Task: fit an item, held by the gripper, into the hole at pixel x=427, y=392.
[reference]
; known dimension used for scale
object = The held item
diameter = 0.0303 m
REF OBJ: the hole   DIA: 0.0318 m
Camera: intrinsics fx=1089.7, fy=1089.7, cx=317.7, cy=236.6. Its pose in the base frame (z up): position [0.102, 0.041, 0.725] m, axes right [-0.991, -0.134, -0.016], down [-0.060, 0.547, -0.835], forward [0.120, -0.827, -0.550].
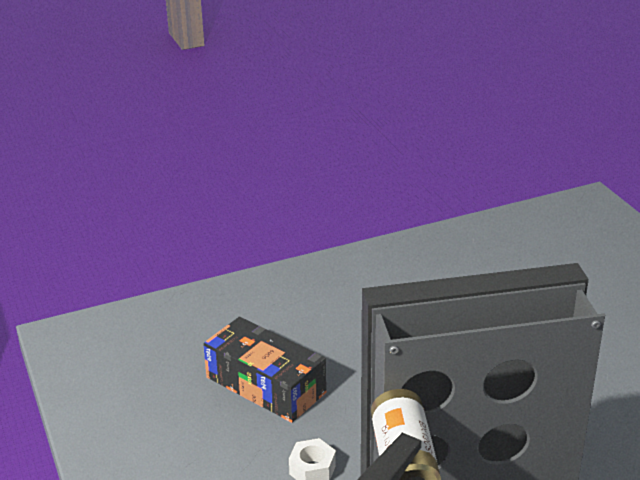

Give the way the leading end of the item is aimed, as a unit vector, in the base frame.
[0.23, -0.97, 0.02]
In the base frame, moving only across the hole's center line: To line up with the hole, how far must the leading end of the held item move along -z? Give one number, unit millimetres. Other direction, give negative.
-6
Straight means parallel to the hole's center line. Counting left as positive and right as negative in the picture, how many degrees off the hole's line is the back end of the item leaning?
5°
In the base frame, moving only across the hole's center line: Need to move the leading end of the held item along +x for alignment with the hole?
No
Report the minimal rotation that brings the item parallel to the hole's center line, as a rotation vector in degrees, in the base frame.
[1, 0, 5]
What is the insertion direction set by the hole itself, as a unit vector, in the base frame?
[0.30, -0.95, 0.00]
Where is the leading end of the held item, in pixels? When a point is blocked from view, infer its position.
x=396, y=405
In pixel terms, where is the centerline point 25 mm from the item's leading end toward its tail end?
x=402, y=436
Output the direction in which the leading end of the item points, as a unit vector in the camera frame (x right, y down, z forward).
[-0.10, -0.57, 0.82]
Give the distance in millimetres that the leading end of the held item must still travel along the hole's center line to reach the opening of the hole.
1 mm
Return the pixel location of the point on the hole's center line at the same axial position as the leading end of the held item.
x=427, y=394
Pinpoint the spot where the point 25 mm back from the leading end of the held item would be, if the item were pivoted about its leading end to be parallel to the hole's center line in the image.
x=406, y=435
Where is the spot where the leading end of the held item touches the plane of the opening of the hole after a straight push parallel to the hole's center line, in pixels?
x=395, y=404
